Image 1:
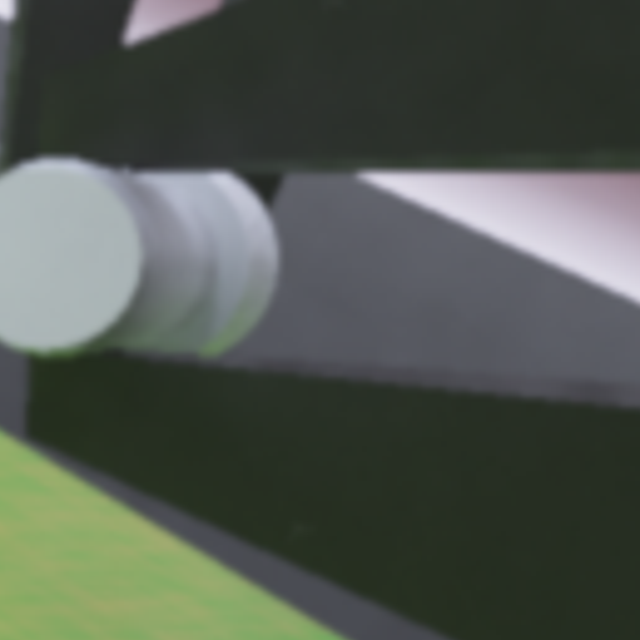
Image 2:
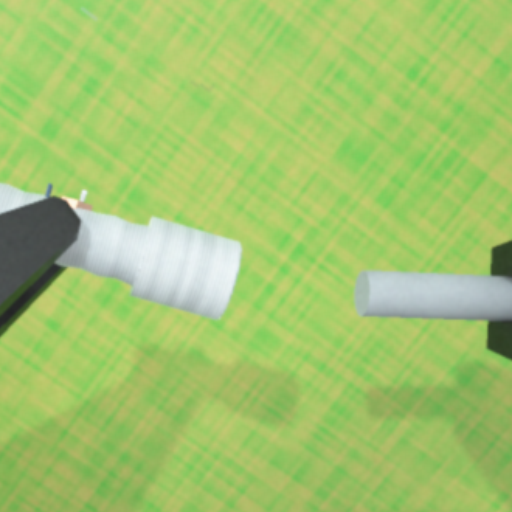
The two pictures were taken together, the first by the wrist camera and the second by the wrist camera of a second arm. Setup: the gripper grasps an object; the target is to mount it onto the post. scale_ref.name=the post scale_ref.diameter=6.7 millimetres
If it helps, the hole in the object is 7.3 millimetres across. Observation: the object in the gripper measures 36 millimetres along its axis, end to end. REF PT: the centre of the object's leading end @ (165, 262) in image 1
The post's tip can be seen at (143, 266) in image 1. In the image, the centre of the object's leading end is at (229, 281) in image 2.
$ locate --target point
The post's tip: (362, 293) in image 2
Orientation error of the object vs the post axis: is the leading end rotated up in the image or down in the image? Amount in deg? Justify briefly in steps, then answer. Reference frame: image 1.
Leading end at (165, 262)
30 mm back along its center line: (67, 258)
If it were straight, that would be at (232, 293)
The difference has a component of 32.0 px up in the image
At about 22.08 px/mm, that's 32.0 / 22.08 = 1.4 mm
Its tail end leans asin(1.4 / 30) = 3° that way, so its leading end points down in the image
Final answer: 3° down

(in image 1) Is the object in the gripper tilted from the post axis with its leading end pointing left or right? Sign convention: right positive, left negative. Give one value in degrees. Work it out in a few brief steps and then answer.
Leading end at (165, 262)
30 mm back along its center line: (67, 258)
If it were straight, that would be at (232, 293)
The difference has a component of 164.0 px left
At about 23.61 px/mm, that's 164.0 / 23.61 = 6.9 mm
Its tail end leans asin(6.9 / 30) = 13° that way, so its leading end points right
Final answer: 13

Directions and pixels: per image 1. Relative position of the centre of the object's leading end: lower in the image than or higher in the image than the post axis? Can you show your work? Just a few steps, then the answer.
Leading end at (165, 262), post at (143, 266)
Gap along the axis ≈ 19.9 mm
Pushed straight on, it lands at (133, 246)
Its miss has a component of 20.0 px up in the image
Scale that way ≈ 16.08 px/mm
Offset = 20.0 / 16.08 = 1.2 mm
Final answer: Higher
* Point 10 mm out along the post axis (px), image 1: (159, 275)
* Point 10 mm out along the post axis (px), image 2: (295, 290)
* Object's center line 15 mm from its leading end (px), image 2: (127, 252)
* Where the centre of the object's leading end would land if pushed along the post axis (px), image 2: (364, 287)
